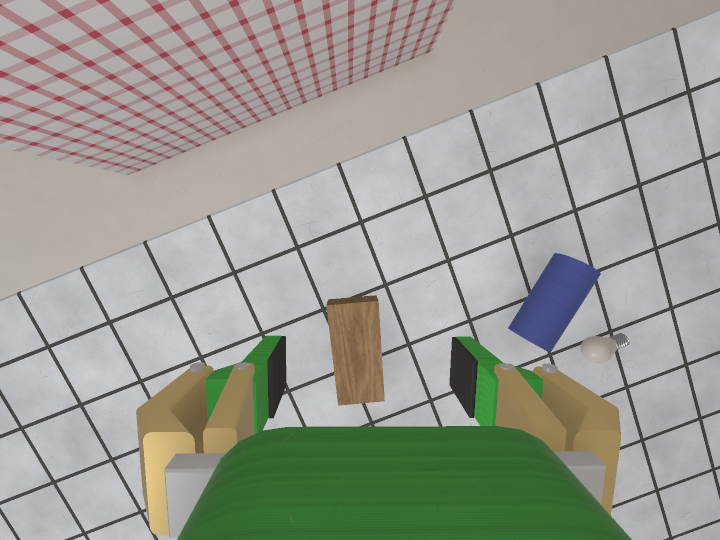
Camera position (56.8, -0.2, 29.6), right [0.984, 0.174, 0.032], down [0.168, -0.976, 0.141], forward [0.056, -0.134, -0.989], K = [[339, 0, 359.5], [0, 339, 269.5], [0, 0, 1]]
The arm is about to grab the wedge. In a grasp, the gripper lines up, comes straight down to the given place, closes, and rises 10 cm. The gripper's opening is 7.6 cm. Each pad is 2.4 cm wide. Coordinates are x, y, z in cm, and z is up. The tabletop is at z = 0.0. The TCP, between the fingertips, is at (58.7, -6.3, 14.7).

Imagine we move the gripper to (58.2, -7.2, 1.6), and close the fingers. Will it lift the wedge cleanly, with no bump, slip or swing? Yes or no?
Yes

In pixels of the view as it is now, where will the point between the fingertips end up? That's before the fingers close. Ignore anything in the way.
(352, 305)

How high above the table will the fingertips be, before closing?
1.6 cm

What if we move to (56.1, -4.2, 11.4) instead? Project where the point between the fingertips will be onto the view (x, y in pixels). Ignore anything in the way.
(324, 292)

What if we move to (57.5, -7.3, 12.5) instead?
(339, 356)
